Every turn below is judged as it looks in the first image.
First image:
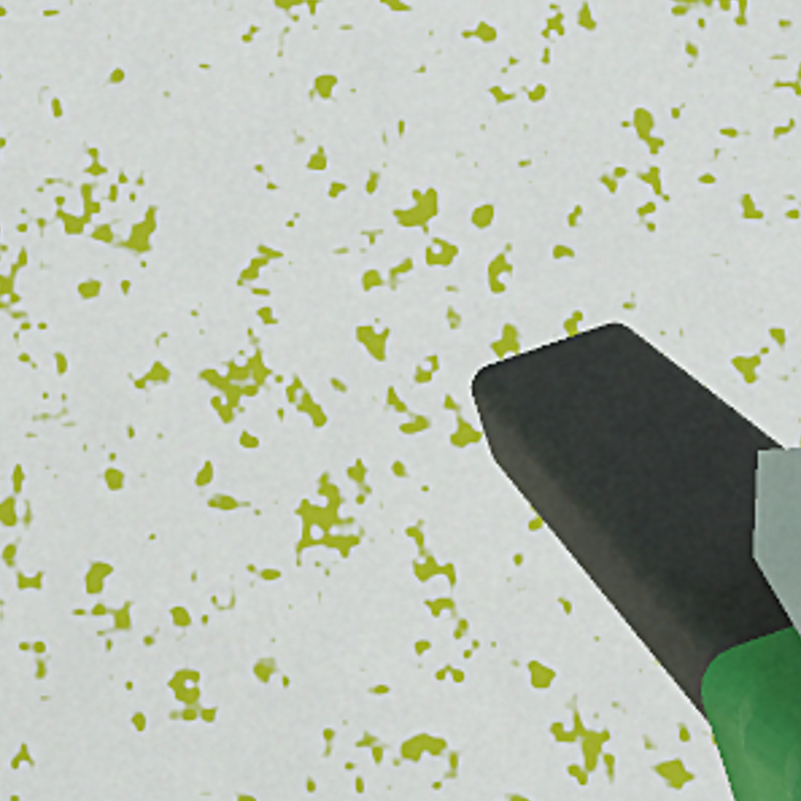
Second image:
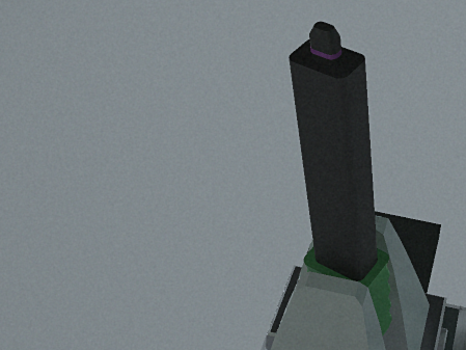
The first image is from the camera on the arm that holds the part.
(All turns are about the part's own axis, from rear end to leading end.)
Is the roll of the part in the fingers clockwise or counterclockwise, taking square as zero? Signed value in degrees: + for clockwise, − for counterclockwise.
-20.3
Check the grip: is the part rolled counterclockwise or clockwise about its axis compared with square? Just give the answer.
counterclockwise
